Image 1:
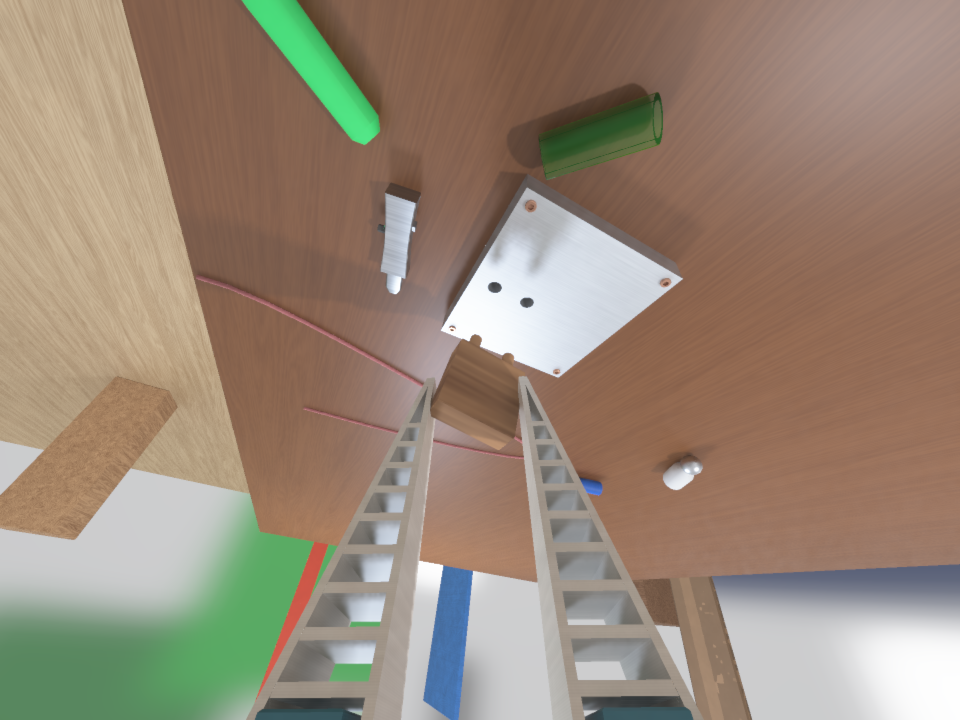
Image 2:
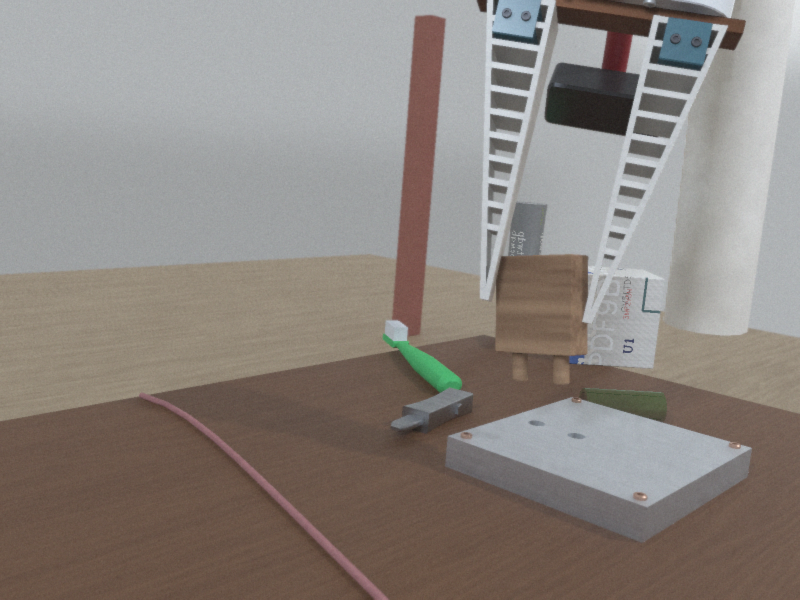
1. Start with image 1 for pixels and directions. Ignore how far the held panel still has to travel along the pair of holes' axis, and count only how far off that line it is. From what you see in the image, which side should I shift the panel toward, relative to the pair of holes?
The right
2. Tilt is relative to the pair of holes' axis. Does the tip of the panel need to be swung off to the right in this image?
No.
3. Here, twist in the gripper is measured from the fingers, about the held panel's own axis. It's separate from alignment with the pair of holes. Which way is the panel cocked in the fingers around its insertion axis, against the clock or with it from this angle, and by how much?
With the clock, 30°
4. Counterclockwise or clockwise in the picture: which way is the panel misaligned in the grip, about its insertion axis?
clockwise
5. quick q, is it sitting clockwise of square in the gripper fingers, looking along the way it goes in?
yes
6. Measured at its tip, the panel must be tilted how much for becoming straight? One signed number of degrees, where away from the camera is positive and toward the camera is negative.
-8°
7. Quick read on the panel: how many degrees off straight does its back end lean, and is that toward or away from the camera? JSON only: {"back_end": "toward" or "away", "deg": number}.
{"back_end": "toward", "deg": 8}
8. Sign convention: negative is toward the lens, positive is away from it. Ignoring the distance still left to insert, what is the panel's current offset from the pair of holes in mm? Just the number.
16.5
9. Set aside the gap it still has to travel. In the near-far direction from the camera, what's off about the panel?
It's too far from the camera.
